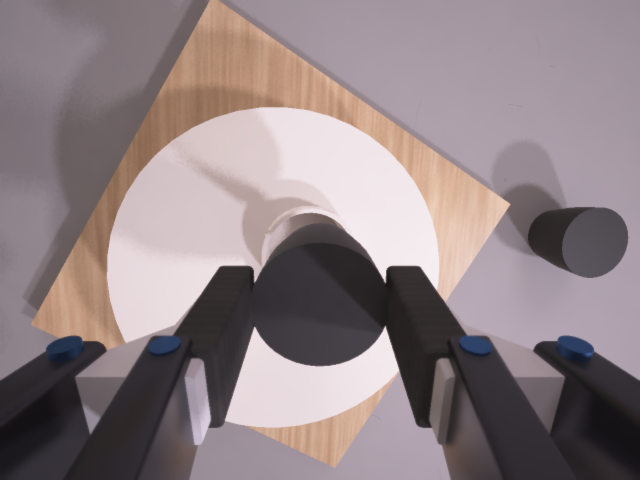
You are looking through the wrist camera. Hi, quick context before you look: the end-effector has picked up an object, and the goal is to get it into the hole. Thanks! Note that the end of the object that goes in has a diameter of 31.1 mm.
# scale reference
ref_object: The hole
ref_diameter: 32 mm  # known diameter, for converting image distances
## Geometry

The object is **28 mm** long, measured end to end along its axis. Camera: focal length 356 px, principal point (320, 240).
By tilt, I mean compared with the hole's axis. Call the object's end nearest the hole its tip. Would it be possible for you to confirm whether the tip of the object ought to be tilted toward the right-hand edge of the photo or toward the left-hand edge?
It ought to be tilted toward the left-hand edge.
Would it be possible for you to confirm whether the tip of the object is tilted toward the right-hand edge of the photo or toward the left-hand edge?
It is tilted toward the right-hand edge.
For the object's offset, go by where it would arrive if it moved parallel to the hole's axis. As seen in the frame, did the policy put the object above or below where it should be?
Above
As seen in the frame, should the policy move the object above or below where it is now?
Below
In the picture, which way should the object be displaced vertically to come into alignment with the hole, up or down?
Down
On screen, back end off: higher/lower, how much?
Lower, 9°
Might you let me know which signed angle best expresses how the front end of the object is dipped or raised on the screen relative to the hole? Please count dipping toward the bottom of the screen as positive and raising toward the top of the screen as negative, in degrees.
-9°
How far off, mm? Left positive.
-1.5 mm
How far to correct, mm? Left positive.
1.5 mm
